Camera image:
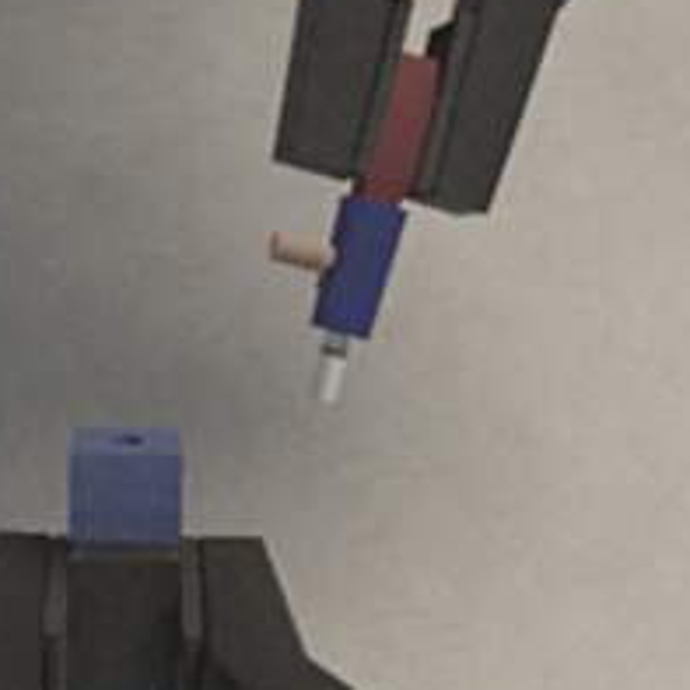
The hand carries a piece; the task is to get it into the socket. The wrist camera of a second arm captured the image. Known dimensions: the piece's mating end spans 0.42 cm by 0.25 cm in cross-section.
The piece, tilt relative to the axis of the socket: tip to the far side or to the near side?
Near side

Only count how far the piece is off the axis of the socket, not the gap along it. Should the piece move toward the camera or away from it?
toward

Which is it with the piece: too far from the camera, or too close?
Too far from the camera, 15.7 mm.

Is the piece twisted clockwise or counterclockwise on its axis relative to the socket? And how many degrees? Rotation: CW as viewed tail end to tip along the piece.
Unclear from this view: probably between 3° clockwise and 34° counterclockwise. I'd look again from closer, or from another side.

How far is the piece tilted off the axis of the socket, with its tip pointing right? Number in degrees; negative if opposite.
-14

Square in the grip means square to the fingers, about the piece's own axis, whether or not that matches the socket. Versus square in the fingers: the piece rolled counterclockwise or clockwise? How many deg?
Hard to tell from this view: probably between 25° clockwise and 11° counterclockwise. I'd look again from closer, or from another side.

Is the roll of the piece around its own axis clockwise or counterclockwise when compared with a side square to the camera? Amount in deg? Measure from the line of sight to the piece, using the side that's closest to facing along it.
Hard to tell from this view: probably between 9° clockwise and 27° counterclockwise. I'd look again from closer, or from another side.

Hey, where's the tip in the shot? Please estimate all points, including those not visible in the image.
[320, 398]

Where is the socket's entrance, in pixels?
[126, 440]

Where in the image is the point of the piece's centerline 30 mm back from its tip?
[404, 90]

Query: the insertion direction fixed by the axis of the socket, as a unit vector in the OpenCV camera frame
[-0.01, 1.00, 0.07]

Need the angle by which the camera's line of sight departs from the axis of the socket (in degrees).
78°

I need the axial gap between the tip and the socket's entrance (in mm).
1.2 mm

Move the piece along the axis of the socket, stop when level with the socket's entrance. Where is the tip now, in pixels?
[319, 411]

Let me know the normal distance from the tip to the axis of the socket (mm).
23.1 mm

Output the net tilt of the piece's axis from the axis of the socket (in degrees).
16°
